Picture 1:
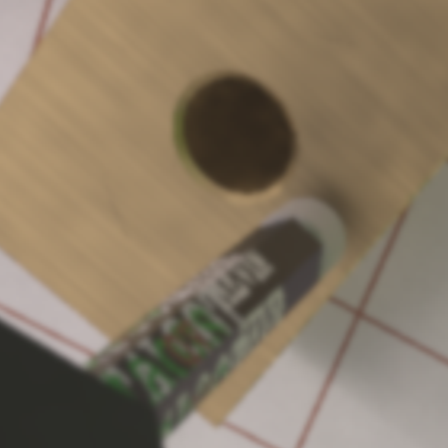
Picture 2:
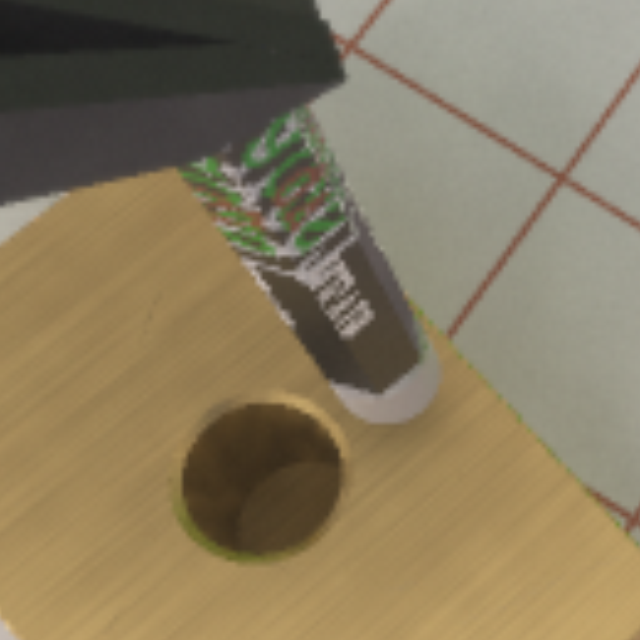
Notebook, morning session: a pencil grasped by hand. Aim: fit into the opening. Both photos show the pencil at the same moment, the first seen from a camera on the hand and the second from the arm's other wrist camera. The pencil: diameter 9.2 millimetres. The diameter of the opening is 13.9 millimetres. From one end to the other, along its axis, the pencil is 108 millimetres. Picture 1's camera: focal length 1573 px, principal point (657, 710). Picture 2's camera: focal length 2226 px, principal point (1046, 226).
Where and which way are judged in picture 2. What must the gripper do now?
Tilt the pencil's rear end 3 deg right and 2 deg toward the bottom of the picture, pivoting on its leading end. Shift the pencil 10.8 mm left and 8.8 mm toward the bottom of the picture. Then push it straight in.

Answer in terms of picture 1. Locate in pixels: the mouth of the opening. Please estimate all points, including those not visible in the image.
(235, 138)

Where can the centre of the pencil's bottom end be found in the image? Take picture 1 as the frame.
(310, 234)

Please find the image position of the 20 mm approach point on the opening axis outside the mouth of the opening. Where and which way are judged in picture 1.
(178, 179)

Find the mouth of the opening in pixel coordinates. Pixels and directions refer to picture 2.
(261, 476)

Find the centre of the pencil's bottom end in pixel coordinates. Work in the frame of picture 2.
(390, 377)

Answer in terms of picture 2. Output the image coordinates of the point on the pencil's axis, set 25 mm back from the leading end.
(341, 297)

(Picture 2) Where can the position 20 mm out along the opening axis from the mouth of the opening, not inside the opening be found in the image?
(222, 433)

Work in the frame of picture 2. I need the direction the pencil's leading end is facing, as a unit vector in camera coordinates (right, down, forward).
[-0.12, 0.32, 0.94]

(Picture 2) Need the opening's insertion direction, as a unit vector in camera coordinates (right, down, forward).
[-0.18, 0.28, 0.94]

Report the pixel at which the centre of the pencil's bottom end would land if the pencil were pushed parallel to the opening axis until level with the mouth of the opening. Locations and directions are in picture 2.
(393, 385)

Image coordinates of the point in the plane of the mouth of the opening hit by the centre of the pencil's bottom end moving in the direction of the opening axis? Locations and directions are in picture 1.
(318, 227)

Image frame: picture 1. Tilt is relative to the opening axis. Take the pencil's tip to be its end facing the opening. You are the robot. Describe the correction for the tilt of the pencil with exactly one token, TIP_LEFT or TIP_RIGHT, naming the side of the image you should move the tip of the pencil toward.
TIP_RIGHT

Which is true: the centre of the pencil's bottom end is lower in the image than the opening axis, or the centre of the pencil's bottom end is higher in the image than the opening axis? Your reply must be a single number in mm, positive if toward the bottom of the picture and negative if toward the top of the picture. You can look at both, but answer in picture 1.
10.5

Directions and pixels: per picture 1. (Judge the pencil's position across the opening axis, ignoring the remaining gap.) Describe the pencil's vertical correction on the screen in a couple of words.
Move it up

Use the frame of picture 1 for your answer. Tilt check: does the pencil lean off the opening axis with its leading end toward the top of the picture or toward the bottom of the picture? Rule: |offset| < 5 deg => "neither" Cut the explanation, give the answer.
neither

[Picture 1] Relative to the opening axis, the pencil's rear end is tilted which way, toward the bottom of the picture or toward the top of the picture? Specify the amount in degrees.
3 deg up
